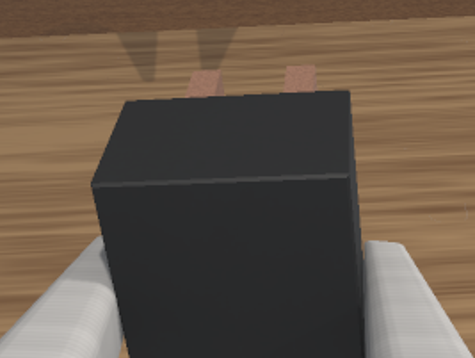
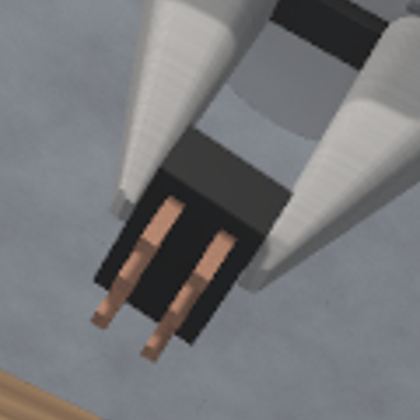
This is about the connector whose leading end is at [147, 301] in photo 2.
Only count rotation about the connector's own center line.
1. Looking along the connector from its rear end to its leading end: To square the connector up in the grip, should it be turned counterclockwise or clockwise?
Clockwise
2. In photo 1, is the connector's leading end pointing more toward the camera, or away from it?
Away
